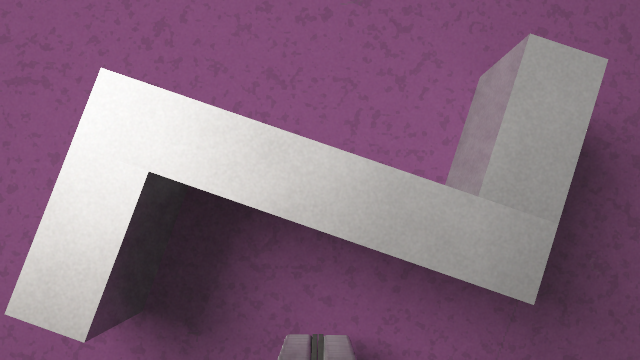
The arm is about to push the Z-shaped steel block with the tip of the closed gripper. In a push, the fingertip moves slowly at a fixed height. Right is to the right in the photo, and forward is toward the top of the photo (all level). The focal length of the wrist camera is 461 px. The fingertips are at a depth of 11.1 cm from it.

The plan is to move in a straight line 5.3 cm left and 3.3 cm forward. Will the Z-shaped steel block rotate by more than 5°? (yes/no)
yes

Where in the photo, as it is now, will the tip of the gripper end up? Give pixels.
(104, 203)

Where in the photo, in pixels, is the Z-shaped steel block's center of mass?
(314, 188)

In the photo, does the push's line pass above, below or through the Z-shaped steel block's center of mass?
Below it
